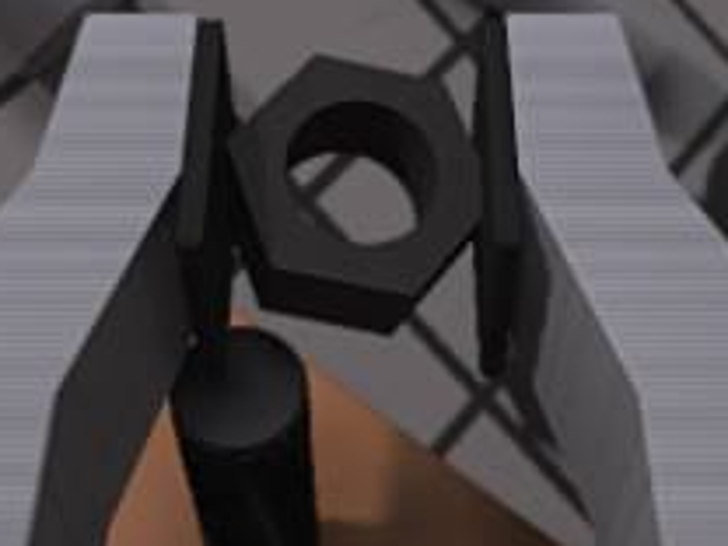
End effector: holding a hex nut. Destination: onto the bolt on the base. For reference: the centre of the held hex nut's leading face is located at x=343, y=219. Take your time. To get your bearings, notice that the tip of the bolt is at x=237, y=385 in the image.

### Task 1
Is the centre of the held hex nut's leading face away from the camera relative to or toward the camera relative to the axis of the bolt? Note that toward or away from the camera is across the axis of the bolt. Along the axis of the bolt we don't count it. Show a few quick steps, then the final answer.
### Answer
Leading end at x=343, y=219, bolt at x=237, y=385
Gap along the axis ≈ 5.0 mm
Pushed straight on, it lands at x=344, y=251
Its miss has a component of 122.5 px away from the camera
Scale that way ≈ 10.27 px/mm
Offset = 122.5 / 10.27 = 11.9 mm
Answer: away

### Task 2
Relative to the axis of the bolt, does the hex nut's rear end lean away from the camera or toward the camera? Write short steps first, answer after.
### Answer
Leading end at x=343, y=219
10 mm back along its center line: x=362, y=170
If it were straight, that would be at x=341, y=150
The difference has a component of 19.5 px toward the camera
At about 10.16 px/mm, that's 19.5 / 10.16 = 1.9 mm
Its rear end leans asin(1.9 / 10) = 11° that way, so its leading end points away from the camera
Answer: toward

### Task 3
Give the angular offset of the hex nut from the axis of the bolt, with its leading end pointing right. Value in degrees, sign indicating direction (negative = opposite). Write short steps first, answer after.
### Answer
Leading end at x=343, y=219
10 mm back along its center line: x=362, y=170
If it were straight, that would be at x=341, y=150
The difference has a component of 17.8 px right
At about 12.48 px/mm, that's 17.8 / 12.48 = 1.4 mm
Its rear end leans asin(1.4 / 10) = 8° that way, so its leading end points left
Answer: -8
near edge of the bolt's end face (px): x=241, y=450
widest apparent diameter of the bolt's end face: 140 px
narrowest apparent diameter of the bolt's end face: 125 px
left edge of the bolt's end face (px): x=167, y=392
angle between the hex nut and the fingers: 80°
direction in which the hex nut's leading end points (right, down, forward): [-0.16, 0.48, 0.86]
